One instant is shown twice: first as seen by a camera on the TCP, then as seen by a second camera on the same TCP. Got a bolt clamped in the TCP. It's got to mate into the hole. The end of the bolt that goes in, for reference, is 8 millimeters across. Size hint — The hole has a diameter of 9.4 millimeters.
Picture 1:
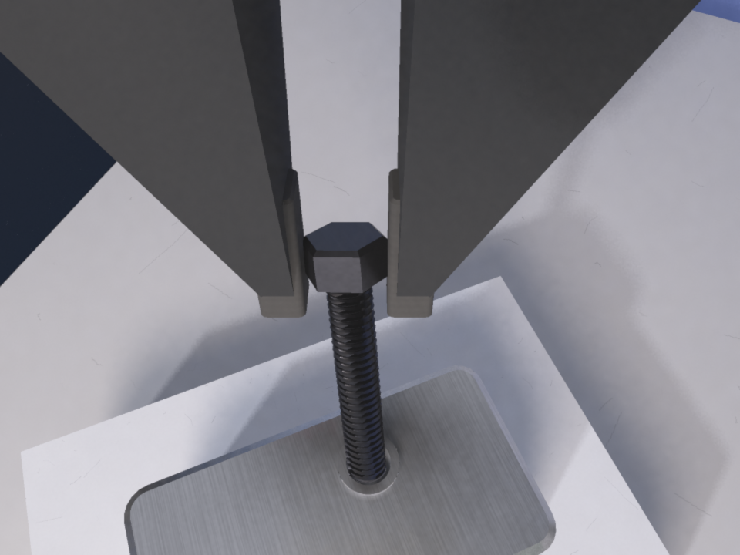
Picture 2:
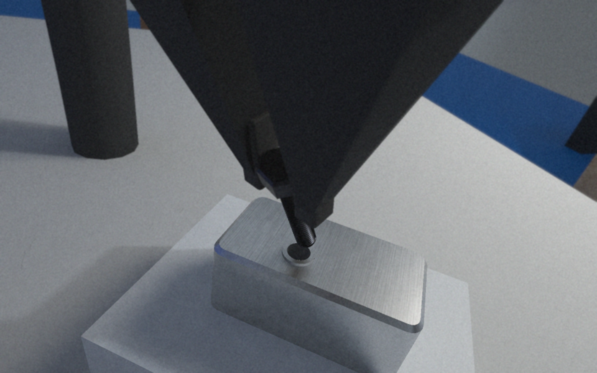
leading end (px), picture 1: (367, 468)
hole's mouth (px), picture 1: (368, 462)
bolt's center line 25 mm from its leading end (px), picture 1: (357, 367)
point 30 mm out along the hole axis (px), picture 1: (367, 417)
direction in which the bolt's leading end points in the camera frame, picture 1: [0.07, 0.88, 0.48]
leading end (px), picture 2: (306, 238)
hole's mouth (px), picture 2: (298, 251)
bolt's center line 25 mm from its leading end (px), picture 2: (296, 209)
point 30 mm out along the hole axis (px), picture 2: (313, 188)
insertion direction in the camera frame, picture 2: [-0.18, 0.83, 0.54]
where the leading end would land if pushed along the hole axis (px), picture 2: (303, 248)
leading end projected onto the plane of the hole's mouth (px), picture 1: (367, 475)
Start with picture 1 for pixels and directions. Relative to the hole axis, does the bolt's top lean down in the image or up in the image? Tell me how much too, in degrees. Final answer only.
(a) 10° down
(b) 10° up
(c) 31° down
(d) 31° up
d
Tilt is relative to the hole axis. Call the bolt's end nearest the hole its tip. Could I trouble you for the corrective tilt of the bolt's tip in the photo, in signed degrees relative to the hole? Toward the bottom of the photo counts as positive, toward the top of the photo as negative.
-31°
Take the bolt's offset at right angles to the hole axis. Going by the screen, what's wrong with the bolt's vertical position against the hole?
It's low
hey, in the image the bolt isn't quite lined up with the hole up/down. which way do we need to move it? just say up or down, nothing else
up
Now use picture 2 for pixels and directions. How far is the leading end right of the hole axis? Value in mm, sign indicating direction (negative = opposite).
+1.6
